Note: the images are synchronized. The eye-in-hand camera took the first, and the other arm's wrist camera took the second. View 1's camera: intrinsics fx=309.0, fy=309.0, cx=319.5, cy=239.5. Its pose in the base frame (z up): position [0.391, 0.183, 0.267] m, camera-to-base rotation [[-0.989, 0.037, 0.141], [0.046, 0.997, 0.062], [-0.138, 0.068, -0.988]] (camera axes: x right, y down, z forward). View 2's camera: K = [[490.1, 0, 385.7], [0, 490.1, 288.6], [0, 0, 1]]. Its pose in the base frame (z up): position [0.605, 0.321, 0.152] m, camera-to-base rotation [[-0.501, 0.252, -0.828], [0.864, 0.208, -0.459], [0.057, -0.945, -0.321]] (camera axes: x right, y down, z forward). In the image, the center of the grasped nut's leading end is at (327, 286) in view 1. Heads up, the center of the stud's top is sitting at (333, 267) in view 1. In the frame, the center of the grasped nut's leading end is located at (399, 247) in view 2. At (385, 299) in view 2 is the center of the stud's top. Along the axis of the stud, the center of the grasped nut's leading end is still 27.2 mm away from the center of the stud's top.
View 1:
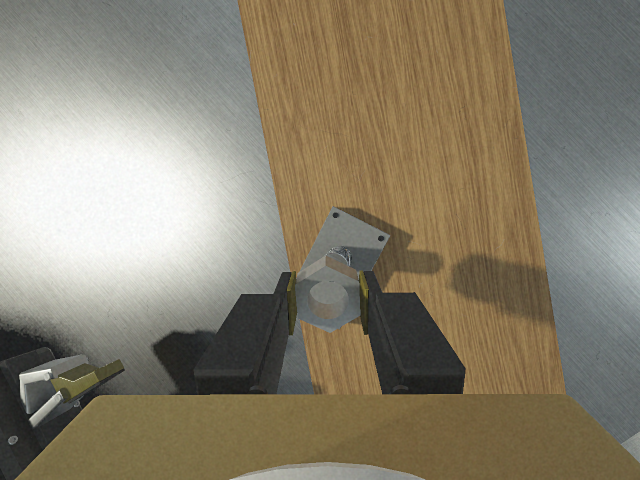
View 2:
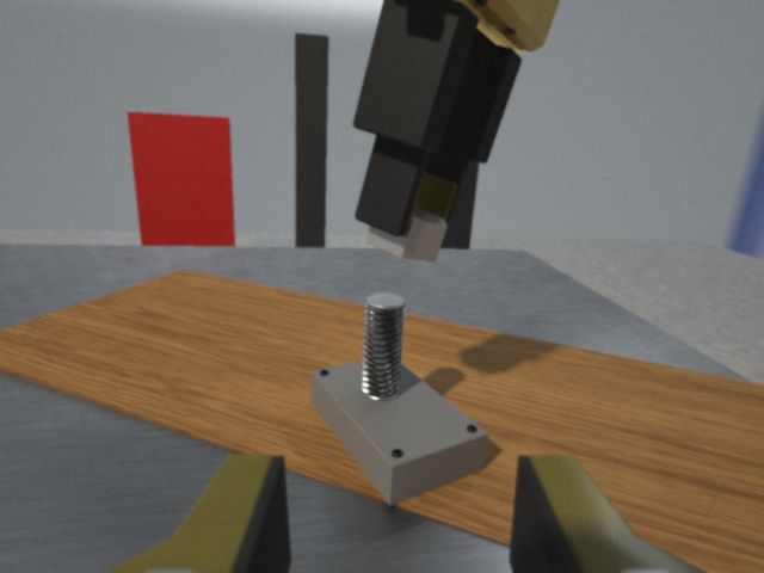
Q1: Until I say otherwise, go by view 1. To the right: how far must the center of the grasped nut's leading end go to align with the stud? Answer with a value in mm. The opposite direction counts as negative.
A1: 0.8
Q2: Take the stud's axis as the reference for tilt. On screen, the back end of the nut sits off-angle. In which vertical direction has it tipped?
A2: Down
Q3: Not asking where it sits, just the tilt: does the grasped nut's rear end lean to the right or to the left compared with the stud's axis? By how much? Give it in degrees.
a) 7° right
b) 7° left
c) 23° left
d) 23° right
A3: a
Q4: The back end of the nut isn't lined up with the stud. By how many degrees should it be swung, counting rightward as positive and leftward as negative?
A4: -7°
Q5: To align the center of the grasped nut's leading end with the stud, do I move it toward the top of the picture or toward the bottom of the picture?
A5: up
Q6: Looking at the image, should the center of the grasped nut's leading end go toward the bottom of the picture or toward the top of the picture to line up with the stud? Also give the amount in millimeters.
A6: 6.5 mm up
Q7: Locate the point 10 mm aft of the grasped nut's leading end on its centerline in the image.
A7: (327, 294)
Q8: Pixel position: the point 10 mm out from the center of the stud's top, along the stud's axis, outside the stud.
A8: (332, 270)
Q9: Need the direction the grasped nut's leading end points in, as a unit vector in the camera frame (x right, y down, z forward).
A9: [0.02, -0.25, 0.97]
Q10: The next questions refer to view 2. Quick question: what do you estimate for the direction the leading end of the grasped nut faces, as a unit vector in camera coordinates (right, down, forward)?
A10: [-0.27, 0.91, 0.31]
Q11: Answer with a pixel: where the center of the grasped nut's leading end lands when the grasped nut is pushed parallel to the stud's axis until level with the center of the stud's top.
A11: (396, 303)
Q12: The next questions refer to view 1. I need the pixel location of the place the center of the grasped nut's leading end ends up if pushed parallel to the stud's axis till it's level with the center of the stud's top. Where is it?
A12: (332, 277)
